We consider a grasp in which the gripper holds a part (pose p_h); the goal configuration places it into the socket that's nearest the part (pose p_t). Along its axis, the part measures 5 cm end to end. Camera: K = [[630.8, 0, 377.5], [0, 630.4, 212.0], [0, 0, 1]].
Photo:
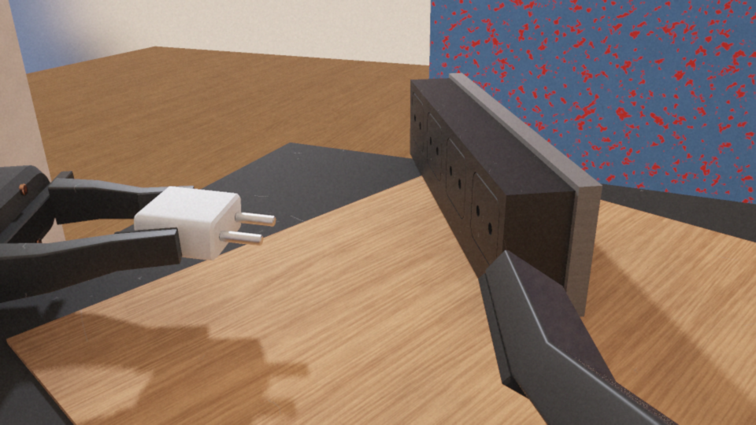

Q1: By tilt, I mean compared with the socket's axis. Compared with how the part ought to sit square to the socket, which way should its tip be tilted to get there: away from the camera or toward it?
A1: Away from the camera
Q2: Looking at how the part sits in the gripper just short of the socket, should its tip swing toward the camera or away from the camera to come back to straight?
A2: Its tip should swing 10.9° away from the camera.
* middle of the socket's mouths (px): (483, 219)
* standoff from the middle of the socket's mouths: 92.0 mm
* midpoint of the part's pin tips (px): (268, 230)
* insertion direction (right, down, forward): [0.99, -0.06, 0.11]
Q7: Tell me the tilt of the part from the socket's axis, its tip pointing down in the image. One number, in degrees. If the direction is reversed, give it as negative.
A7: 10.0
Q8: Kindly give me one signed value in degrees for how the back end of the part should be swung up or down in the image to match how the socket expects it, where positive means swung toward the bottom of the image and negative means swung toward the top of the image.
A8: +10.0°
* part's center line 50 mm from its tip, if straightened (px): (144, 238)
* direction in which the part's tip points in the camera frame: [0.99, 0.11, -0.08]
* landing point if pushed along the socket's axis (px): (483, 216)
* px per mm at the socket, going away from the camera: 0.6
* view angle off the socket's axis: 74.3°
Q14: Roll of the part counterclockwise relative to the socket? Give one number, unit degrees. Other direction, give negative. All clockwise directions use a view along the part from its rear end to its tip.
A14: 0.0
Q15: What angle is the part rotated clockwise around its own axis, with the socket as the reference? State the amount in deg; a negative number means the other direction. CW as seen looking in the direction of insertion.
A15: 0.0
